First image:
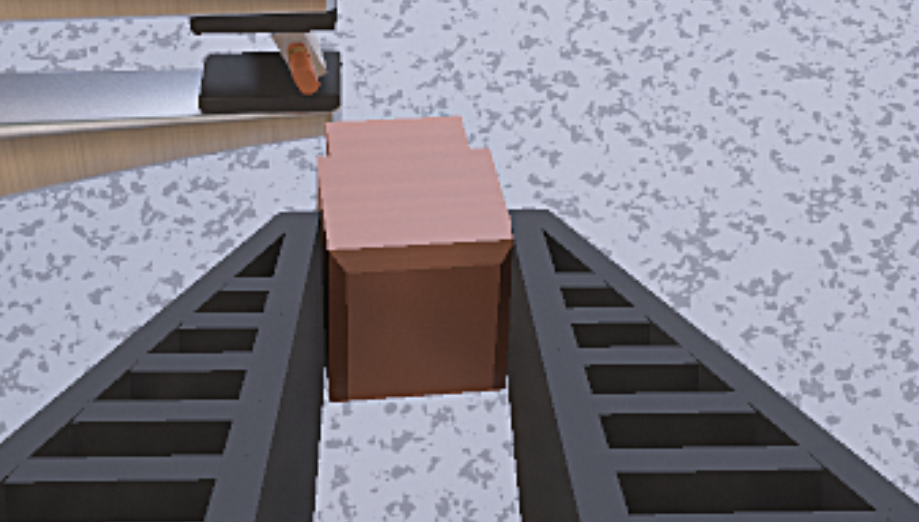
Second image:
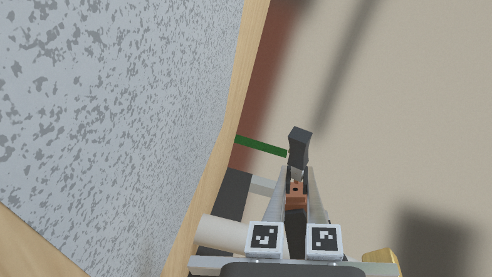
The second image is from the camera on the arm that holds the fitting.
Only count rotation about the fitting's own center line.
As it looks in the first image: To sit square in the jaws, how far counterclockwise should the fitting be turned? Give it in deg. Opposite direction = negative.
-23.1
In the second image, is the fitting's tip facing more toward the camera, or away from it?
Away
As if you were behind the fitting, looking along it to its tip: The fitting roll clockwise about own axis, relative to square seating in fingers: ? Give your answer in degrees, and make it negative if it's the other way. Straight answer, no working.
23.1
